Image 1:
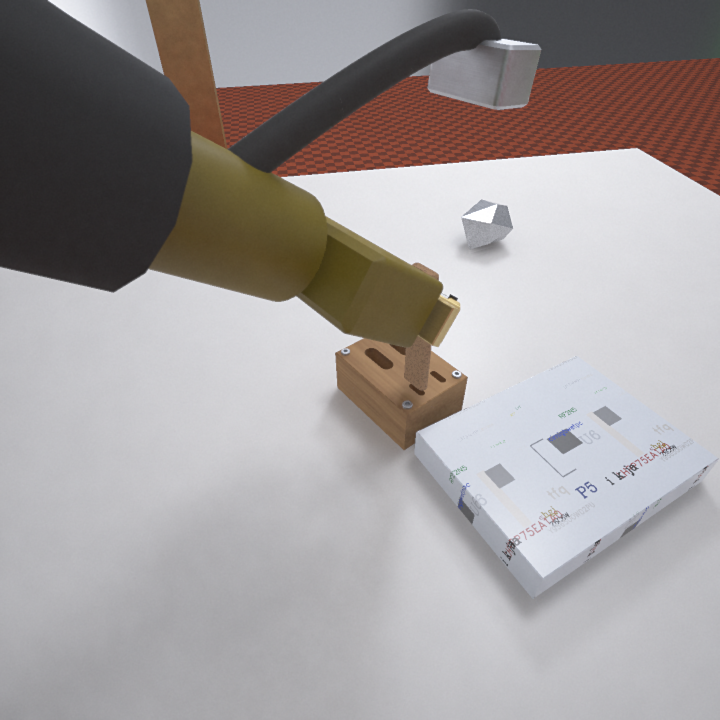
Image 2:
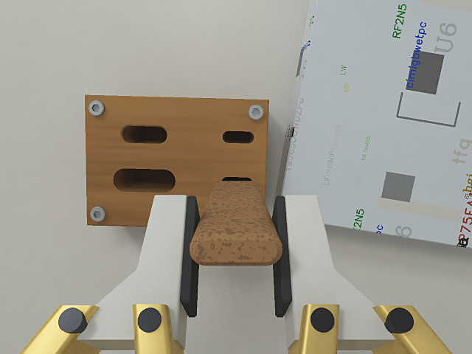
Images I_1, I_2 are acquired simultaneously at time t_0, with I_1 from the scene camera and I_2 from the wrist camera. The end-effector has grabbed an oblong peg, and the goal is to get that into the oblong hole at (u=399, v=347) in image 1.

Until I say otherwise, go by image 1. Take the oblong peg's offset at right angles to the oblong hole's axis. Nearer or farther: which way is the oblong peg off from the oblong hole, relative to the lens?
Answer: Nearer
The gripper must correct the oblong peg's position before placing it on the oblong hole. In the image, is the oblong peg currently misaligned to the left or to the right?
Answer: To the right
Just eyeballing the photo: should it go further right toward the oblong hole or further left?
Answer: It should go further left.
